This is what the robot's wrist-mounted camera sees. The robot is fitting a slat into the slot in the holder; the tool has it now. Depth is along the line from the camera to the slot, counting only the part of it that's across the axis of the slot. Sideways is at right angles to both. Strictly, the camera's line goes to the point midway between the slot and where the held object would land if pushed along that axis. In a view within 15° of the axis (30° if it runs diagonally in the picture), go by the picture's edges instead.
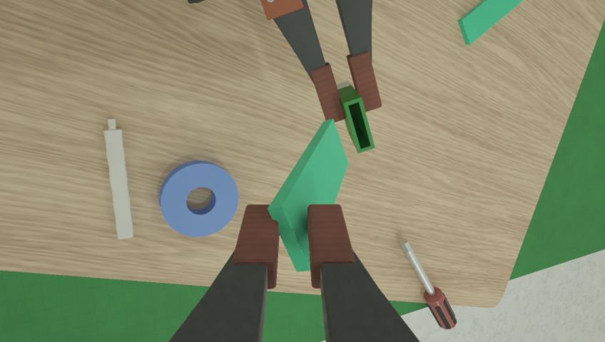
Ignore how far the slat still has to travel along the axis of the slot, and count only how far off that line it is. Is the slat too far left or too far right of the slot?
left
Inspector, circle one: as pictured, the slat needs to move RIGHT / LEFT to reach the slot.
Right
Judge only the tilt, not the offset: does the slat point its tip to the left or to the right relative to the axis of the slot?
Right
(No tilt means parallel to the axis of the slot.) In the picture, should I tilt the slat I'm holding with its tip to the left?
Yes
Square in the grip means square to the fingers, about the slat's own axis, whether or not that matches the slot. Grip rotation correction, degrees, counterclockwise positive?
-22°
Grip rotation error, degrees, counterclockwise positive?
+22°
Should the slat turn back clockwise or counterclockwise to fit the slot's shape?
clockwise
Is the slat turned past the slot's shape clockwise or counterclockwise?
counterclockwise
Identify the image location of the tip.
(336, 142)
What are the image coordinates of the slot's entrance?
(359, 126)
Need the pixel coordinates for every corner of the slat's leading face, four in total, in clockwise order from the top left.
(323, 121), (333, 118), (348, 163), (339, 165)
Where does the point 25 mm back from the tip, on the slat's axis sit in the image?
(324, 166)
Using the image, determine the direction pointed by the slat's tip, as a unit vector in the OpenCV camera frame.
[0.26, -0.45, 0.86]
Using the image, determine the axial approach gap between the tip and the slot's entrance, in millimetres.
13.0 mm
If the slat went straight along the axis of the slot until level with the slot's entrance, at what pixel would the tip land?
(333, 133)
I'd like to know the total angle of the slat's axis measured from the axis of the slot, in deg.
17°
